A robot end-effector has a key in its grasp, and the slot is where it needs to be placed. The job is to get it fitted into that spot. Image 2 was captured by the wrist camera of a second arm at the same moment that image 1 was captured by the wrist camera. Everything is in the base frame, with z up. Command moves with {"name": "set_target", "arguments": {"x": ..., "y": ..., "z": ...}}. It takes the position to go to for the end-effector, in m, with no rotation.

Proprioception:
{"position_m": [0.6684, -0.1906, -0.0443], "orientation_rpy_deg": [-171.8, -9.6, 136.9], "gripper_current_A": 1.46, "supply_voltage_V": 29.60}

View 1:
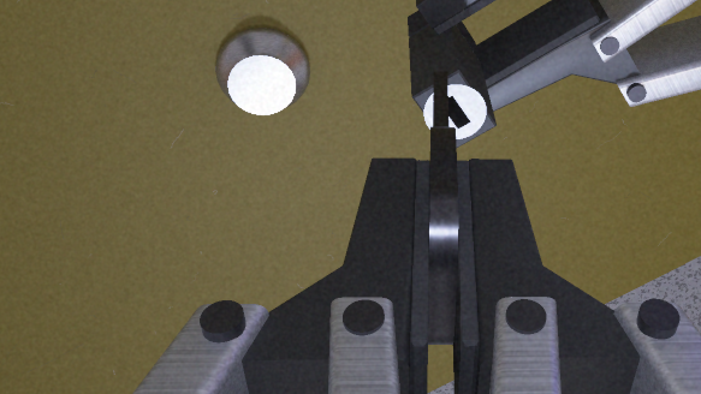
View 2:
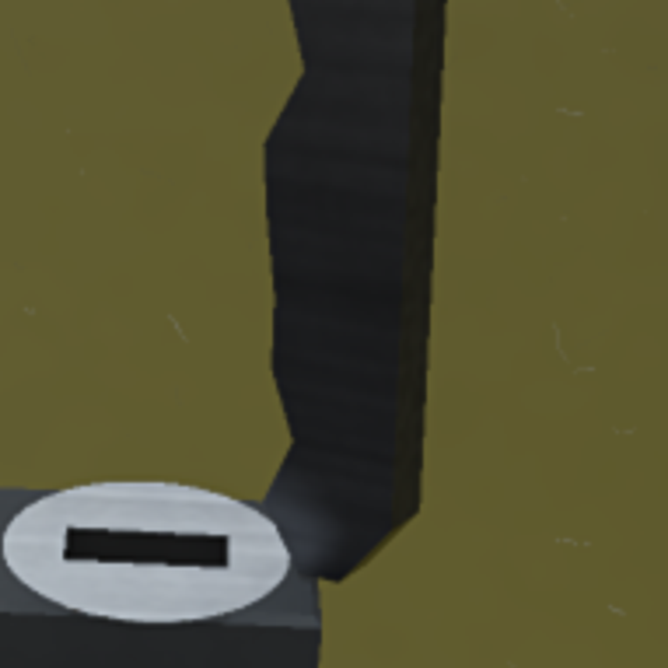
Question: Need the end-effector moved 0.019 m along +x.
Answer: {"name": "set_target", "arguments": {"x": 0.6874, "y": -0.1906, "z": -0.0443}}
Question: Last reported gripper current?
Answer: 1.46 A
